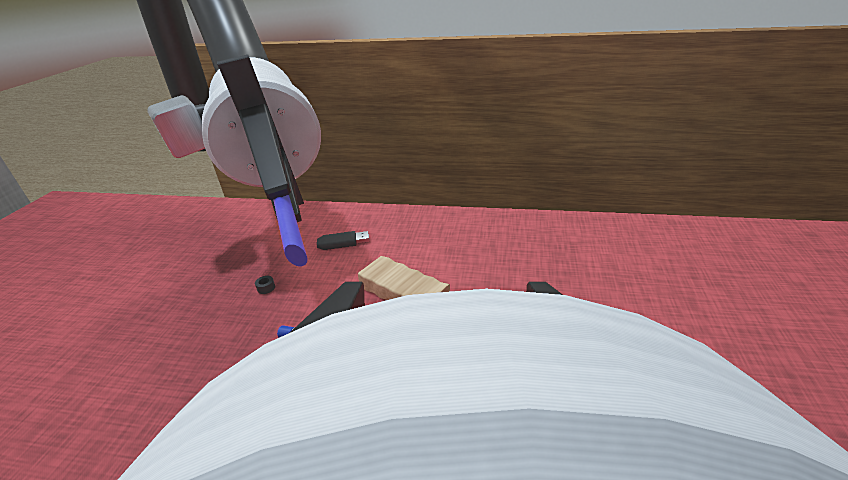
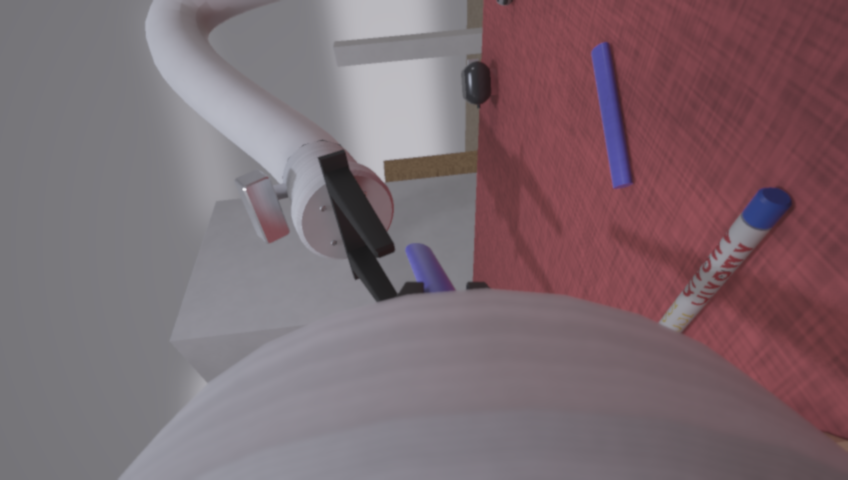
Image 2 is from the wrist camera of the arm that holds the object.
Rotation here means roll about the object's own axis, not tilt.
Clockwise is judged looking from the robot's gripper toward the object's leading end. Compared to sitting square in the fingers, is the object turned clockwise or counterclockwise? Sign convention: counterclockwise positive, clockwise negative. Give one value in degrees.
-17
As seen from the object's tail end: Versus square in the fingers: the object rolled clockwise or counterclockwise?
clockwise
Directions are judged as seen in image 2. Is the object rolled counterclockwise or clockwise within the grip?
clockwise
